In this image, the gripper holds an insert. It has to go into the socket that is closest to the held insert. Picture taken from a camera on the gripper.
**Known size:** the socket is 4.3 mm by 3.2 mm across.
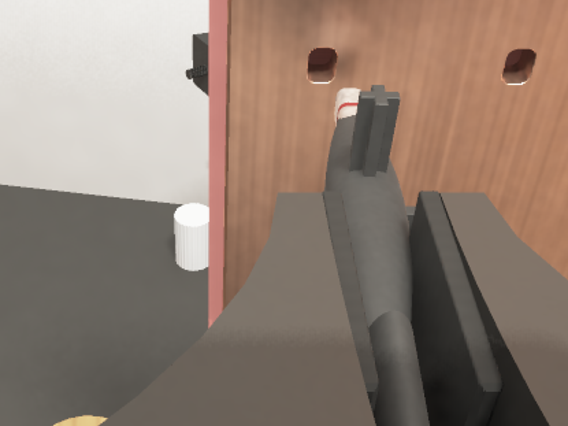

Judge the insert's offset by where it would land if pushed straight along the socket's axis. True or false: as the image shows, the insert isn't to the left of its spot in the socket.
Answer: True
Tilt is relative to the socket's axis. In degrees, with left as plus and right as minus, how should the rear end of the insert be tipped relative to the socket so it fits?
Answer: -2°
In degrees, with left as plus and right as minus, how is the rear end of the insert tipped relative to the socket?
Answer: +2°
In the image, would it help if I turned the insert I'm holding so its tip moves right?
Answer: No
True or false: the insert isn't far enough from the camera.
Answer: False
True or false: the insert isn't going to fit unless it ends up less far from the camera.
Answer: True
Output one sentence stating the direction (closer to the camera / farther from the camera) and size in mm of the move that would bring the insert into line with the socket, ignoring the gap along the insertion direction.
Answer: Move it 2.7 mm closer to the camera.
